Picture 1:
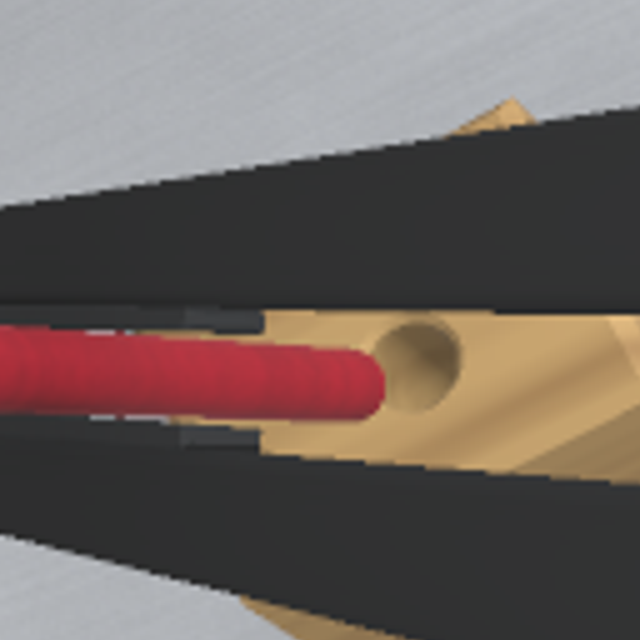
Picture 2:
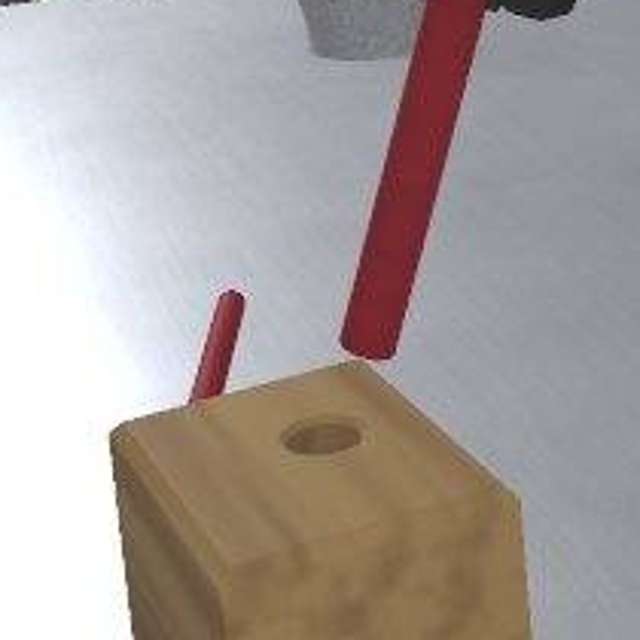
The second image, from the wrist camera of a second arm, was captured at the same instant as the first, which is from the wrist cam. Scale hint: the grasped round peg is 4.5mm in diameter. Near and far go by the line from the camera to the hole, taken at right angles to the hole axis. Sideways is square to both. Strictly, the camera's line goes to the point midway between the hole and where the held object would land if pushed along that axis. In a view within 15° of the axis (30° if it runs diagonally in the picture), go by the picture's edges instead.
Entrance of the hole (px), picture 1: (407, 363)
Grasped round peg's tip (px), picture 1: (350, 385)
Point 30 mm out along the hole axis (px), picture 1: (179, 175)
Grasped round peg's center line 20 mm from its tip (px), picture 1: (181, 377)
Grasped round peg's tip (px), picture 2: (367, 346)
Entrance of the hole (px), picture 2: (323, 434)
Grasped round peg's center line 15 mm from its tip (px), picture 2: (413, 168)
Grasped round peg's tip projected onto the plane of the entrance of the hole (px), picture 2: (375, 432)
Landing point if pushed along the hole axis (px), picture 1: (400, 425)

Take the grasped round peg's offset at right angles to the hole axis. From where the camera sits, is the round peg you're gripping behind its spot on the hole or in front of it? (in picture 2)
In front

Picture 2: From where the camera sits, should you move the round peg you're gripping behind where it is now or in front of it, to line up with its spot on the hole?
Behind

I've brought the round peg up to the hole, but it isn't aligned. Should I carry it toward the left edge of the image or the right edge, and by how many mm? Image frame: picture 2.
The left edge, 4.0 mm

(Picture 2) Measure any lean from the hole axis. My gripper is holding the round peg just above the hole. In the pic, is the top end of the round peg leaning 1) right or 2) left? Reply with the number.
1

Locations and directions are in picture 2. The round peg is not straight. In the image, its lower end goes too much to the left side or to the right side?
left

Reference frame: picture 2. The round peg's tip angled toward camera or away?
away

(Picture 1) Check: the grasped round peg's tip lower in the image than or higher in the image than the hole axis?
Lower

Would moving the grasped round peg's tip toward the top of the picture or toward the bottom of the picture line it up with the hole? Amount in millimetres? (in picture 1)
3.2 mm up

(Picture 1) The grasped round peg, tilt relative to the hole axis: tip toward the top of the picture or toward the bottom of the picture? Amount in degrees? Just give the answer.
16 deg up
